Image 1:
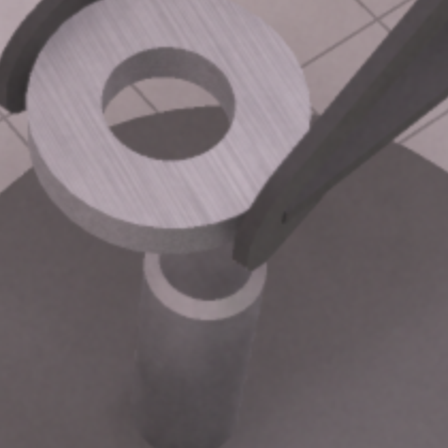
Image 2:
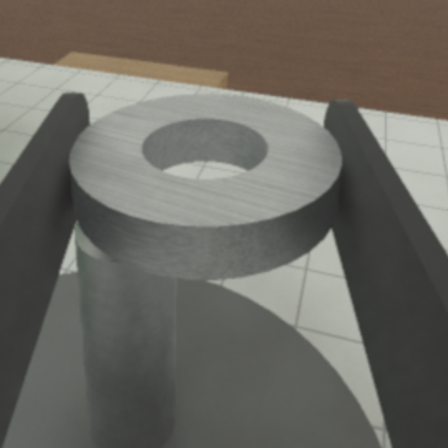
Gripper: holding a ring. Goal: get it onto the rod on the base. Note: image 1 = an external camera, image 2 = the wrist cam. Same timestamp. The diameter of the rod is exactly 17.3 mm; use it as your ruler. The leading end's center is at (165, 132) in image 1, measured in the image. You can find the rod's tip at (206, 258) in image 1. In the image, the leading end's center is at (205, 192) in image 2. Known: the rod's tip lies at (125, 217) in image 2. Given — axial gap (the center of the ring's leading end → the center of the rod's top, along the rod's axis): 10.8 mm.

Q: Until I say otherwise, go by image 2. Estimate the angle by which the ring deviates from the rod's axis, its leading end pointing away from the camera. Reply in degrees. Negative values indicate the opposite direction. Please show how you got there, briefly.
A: If it were straight, the ring would be seen about 55° from end-on
It's seen about 58° from end-on
Its back end leans 58 - 55 = 3° further from the camera, so its leading end points nearer to the camera
=> -3

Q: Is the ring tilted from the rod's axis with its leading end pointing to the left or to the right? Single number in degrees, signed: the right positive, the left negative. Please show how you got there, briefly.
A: Leading end at (205, 192)
10 mm back along its center line: (204, 132)
If it were straight, that would be at (206, 133)
The difference has a component of 1.6 px to the left
At about 6.92 px/mm, that's 1.6 / 6.92 = 0.2 mm
Its back end leans asin(0.2 / 10) = 1° that way, so its leading end points to the right
=> 1

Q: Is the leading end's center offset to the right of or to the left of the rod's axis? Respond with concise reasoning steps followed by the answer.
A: Leading end at (205, 192), rod at (125, 217)
Gap along the axis ≈ 10.8 mm
Pushed straight on, it lands at (203, 250)
Its miss has a component of 77.6 px to the right
Scale that way ≈ 6.13 px/mm
Offset = 77.6 / 6.13 = 12.7 mm
=> right

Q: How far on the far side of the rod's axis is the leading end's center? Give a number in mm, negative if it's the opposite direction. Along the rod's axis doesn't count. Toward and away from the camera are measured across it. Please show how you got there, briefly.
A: Image 2: leading end at (205, 192), rod at (125, 217)
Image 1: leading end at (165, 132), rod at (206, 258)
Let g be the gap along the axis, d the offset away from image 2's camera, and s the offset to the right in image 2
s ≈ 12.7 mm
In image 2 it looks 2.9 mm out along the axis: 0.8 g + 0.6 d - 0.05 s = 2.9
In image 1 it looks 16.6 mm out along the axis: 0.5 g - 0.79 d + 0.35 s = 16.6
Solving: g = 10.8 mm, d = -8.5 mm
=> -8.5
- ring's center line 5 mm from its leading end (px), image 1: (167, 113)
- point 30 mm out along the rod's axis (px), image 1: (223, 141)
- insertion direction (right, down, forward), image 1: [-0.01, 0.56, 0.83]
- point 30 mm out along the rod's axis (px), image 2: (119, 52)
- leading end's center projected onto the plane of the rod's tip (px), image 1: (161, 173)

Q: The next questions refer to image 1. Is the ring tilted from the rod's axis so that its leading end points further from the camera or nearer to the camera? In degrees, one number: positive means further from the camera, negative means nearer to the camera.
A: 3

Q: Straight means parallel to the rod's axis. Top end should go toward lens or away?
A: away

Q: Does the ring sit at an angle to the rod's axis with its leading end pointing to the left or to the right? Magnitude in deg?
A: 0°
